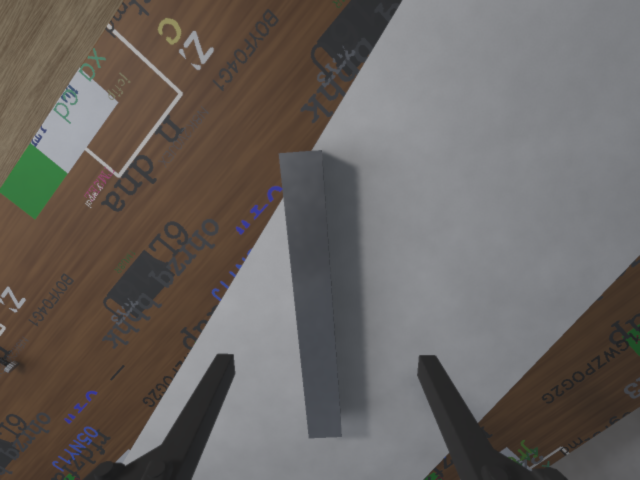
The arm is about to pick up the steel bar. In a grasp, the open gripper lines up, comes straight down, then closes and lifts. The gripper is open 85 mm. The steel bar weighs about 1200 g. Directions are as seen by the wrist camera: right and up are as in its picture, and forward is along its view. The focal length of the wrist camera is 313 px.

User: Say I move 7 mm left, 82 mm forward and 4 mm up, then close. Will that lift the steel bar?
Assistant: No

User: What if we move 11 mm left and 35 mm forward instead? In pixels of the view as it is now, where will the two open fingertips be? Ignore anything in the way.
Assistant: (232, 340) and (380, 341)

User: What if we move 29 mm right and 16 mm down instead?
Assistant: (297, 398) and (481, 400)
